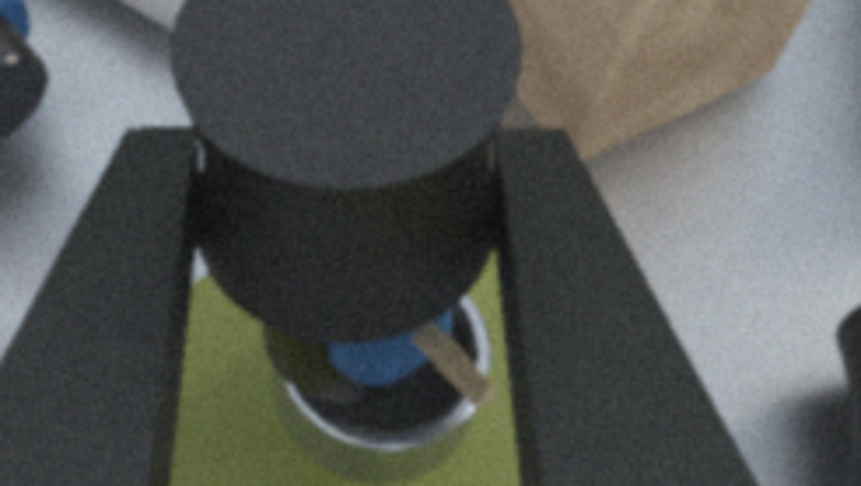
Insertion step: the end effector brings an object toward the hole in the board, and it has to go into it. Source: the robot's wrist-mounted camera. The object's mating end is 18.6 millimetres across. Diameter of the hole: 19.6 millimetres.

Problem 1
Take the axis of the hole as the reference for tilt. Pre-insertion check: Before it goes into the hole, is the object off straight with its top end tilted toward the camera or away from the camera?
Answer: Its top end is tilted 3° away from the camera.
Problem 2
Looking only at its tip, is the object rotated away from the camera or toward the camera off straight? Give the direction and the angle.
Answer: Toward the camera, 3°
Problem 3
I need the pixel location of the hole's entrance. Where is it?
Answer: [385, 346]
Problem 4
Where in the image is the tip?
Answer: [345, 333]
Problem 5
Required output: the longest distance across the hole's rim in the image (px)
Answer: 171
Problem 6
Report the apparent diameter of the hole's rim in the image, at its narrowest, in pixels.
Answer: 153
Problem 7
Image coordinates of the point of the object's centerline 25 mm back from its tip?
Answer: [345, 208]
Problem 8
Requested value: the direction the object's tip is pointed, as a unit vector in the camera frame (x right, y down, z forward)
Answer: [0.01, 0.58, 0.81]
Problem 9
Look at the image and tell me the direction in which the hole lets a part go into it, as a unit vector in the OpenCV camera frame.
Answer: [-0.08, 0.52, 0.85]
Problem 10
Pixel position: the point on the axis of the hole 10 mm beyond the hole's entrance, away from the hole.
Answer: [395, 308]
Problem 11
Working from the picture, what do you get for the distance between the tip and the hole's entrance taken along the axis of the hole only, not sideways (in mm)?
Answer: 3.1
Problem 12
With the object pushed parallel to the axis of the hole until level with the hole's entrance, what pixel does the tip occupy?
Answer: [342, 344]
